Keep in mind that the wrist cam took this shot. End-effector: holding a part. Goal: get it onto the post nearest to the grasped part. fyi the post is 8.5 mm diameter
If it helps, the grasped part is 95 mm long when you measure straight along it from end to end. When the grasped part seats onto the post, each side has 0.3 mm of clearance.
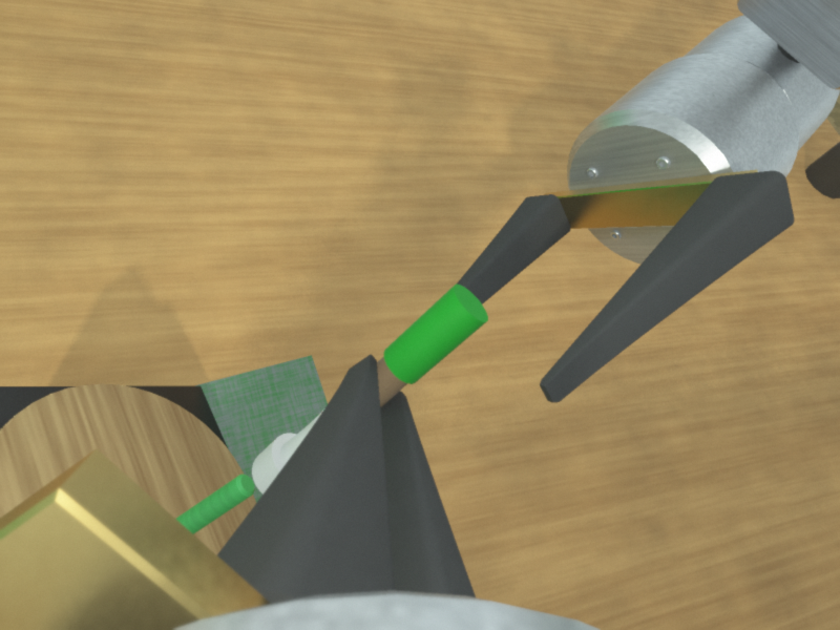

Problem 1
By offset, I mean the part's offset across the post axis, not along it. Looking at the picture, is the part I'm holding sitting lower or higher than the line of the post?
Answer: lower
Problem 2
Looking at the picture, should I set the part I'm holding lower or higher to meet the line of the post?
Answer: higher
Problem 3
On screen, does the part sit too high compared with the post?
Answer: No
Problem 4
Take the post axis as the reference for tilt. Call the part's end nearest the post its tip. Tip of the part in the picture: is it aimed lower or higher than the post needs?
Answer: lower
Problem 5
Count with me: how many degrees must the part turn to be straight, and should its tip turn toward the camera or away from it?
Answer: 13 degrees, toward the camera.
